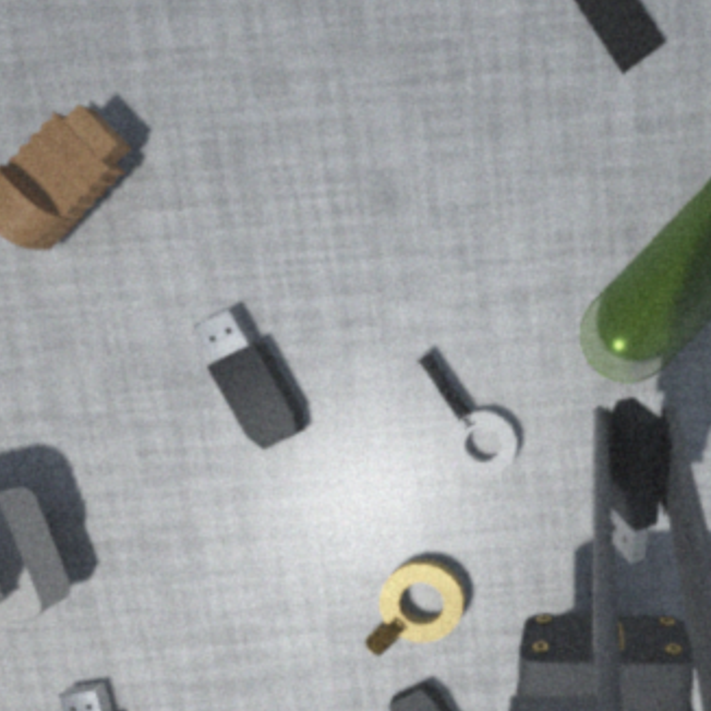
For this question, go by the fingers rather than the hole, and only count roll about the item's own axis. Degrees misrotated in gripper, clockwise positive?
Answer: -29.5°

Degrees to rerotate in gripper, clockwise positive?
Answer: +29.5°

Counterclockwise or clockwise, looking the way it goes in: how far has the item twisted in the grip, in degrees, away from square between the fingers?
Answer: counterclockwise, 29.5 degrees

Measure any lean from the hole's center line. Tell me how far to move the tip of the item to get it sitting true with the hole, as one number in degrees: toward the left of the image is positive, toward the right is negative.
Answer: -2.4°

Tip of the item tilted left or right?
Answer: Left

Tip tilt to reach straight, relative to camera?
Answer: 18.3° toward the camera.

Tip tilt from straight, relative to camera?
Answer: 18.3° away from the camera.

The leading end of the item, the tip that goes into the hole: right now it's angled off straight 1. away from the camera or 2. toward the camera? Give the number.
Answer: 1

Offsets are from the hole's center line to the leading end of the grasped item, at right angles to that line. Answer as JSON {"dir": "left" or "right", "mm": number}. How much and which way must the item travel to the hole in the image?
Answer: {"dir": "left", "mm": 3.0}

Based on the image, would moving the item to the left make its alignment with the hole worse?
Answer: No

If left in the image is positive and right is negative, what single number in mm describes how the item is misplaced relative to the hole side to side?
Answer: -3.0 mm

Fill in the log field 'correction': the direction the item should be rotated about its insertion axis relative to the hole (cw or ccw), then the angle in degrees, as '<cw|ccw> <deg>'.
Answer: cw 29.8
